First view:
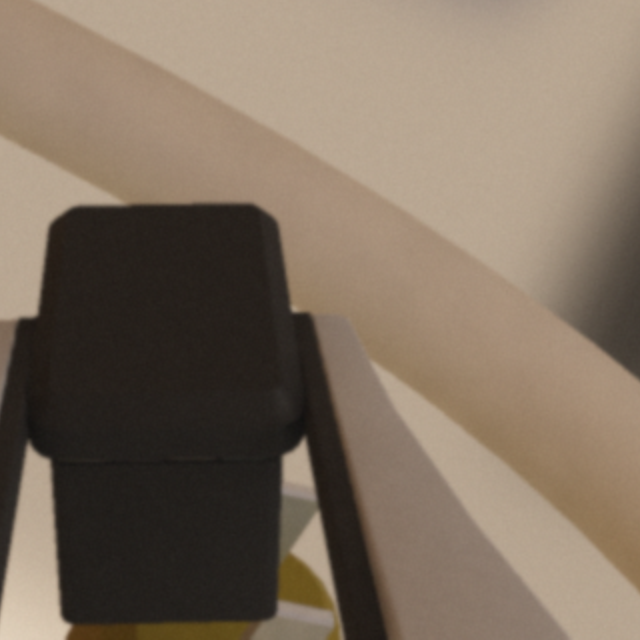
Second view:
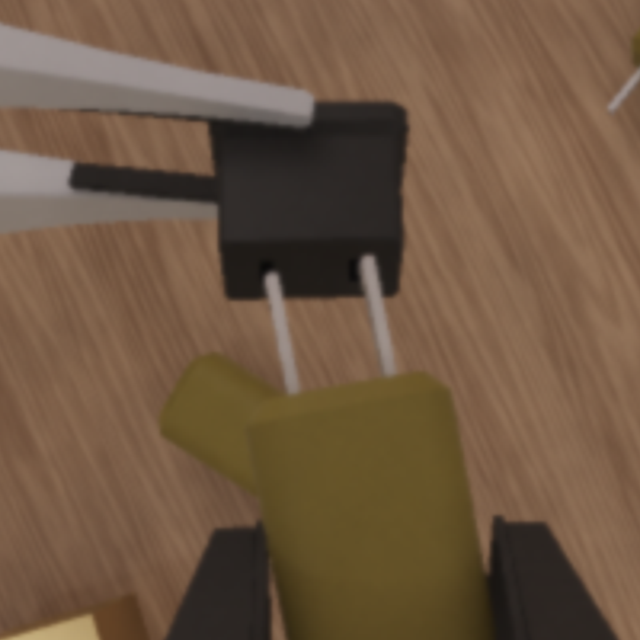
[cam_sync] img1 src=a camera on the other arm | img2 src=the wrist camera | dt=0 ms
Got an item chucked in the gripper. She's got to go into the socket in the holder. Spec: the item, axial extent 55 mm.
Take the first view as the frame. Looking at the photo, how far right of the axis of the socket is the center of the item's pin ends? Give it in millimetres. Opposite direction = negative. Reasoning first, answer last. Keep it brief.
Tip at (297, 546), socket at (167, 506)
Gap along the axis ≈ 6.1 mm
Pushed straight in, it lands at (300, 497)
Its miss has a component of 132.4 px right
Scale that way ≈ 11.12 px/mm
Offset = 132.4 / 11.12 = 11.9 mm
Final answer: 11.9
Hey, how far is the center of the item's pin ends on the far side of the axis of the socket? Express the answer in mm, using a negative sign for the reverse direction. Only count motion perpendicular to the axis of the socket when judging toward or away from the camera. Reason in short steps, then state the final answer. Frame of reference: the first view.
The first view: tip at (297, 546), socket at (167, 506)
The second view: tip at (318, 268), socket at (311, 271)
Let g be the gap along the axis, d the offset away from the first view's camera, and s the offset to the right in the first view
s ≈ 11.9 mm
In the first view it looks 3.7 mm out along the axis: 0.7 g - 0.71 d + 0.05 s = 3.7
In the second view it looks 0.9 mm across the axis (right is positive): 1.0 d - 0.06 s = 0.9
Solving: g = 6.1 mm, d = 1.6 mm
Final answer: 1.6
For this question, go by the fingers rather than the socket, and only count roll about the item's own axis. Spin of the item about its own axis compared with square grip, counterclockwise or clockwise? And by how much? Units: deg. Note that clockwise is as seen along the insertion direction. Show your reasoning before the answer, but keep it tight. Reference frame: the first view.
Across its tip, its midline runs from (266, 539) to (329, 553)
Square in the fingers, that would run from (266, 538) to (329, 553)
So it's rolled about 2° clockwise
Final answer: clockwise, 2°
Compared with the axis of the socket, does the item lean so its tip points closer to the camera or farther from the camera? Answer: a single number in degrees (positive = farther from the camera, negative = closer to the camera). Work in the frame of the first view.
-9
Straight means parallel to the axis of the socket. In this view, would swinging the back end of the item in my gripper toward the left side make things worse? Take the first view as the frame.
Yes
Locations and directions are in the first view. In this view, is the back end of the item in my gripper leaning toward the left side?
Yes
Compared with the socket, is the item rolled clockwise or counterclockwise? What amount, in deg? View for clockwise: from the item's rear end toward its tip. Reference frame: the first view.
0°
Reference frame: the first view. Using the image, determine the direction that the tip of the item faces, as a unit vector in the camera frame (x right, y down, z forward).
[0.33, -0.76, -0.55]
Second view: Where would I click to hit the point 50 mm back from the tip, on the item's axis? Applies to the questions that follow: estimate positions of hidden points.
(389, 638)
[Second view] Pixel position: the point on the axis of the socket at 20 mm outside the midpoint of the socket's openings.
(314, 399)
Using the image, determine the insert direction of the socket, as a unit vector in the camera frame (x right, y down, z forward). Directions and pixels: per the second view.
[-0.02, -0.98, 0.22]
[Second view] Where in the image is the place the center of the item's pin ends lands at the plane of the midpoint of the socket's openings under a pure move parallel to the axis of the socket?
(317, 228)
